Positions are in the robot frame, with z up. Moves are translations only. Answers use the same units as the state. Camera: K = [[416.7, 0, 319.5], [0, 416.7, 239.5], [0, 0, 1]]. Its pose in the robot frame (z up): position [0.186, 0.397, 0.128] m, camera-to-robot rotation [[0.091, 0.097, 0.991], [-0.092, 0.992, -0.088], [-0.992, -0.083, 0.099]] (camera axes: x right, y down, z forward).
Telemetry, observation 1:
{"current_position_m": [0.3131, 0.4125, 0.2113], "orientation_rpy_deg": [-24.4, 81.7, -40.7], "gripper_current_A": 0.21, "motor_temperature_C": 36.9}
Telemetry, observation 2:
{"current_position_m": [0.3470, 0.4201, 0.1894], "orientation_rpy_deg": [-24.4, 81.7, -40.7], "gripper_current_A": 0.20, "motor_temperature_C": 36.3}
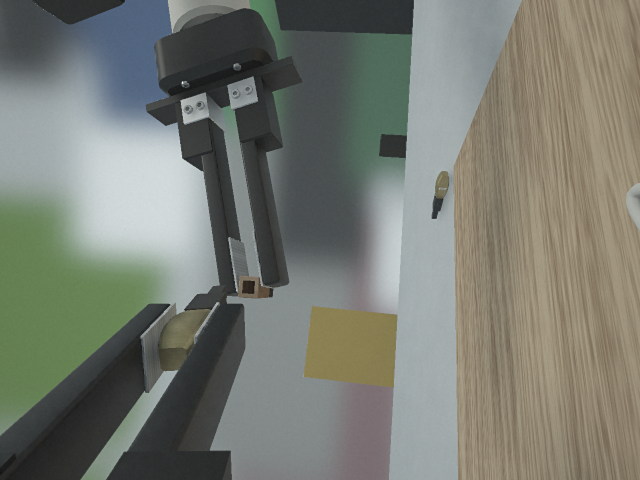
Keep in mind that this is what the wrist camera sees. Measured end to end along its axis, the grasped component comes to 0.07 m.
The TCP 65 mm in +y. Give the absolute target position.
[0.3470, 0.4851, 0.1894]
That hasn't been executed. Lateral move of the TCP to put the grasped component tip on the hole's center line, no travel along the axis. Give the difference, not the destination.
[-0.0005, -0.0024, -0.0037]
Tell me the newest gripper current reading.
0.20 A
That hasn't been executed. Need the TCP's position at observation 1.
[0.3131, 0.4125, 0.2113]
